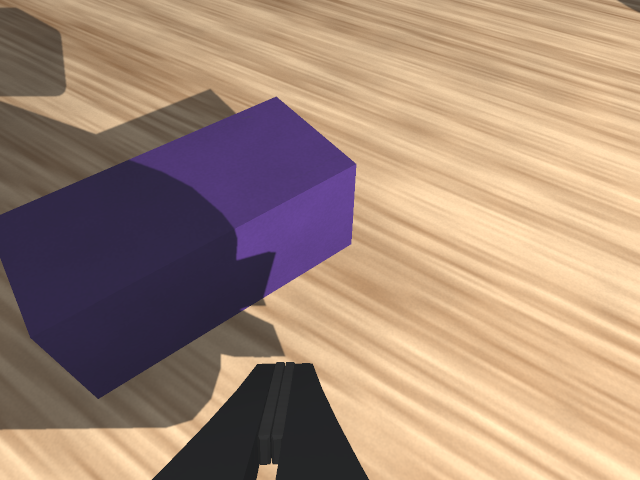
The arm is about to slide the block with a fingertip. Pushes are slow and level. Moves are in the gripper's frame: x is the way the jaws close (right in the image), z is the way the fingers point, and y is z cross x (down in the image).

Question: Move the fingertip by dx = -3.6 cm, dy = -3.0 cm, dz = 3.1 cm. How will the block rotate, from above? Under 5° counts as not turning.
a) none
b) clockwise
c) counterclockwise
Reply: b
